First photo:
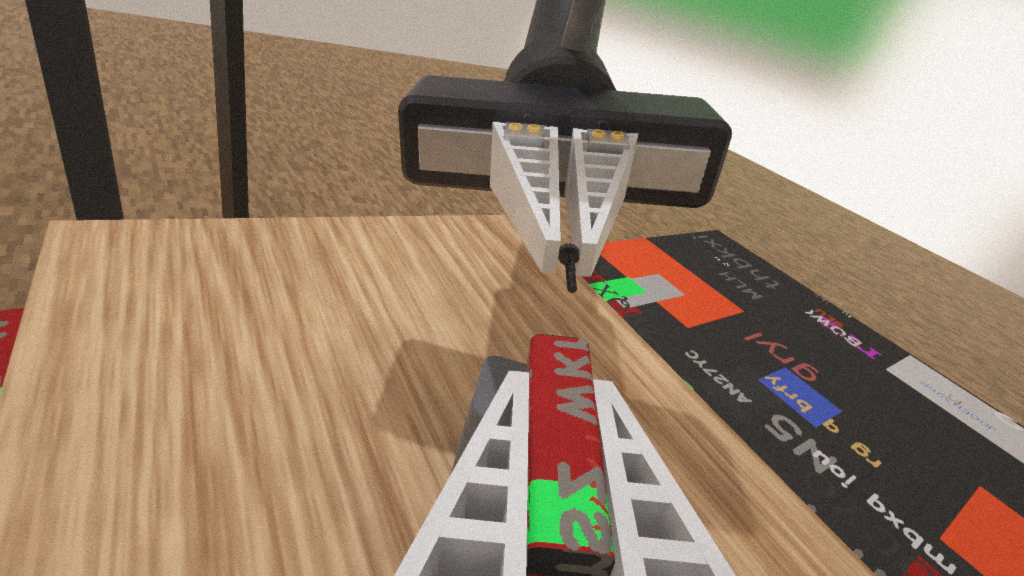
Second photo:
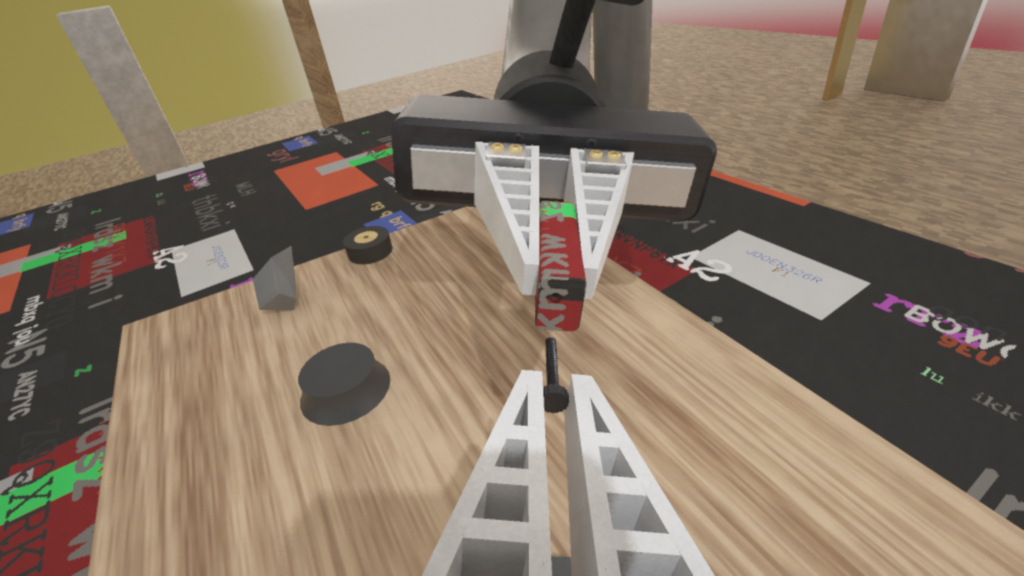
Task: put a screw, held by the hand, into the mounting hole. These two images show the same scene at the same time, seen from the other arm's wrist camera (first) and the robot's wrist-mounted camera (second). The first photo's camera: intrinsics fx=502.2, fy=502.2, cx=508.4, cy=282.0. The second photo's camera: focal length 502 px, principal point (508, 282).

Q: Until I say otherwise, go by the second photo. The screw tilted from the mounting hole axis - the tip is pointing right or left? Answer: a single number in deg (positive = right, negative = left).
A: 0
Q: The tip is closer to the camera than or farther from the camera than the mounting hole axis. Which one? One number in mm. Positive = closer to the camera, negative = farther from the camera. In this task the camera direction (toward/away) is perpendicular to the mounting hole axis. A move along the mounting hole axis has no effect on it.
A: 4.9
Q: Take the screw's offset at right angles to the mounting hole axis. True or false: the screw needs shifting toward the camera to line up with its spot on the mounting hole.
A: False
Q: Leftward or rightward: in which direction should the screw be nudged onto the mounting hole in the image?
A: Rightward
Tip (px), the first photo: (572, 289)
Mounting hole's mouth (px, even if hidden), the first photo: (563, 358)
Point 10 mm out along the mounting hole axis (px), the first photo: (562, 333)
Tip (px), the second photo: (550, 340)
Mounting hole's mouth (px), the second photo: (555, 297)
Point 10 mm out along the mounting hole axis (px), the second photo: (556, 317)
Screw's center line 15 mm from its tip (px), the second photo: (552, 381)
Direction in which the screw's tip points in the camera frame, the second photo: [0.03, -0.57, 0.82]
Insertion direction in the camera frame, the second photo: [0.04, -0.57, 0.82]
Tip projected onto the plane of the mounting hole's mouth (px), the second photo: (548, 285)
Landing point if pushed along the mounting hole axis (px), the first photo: (577, 346)
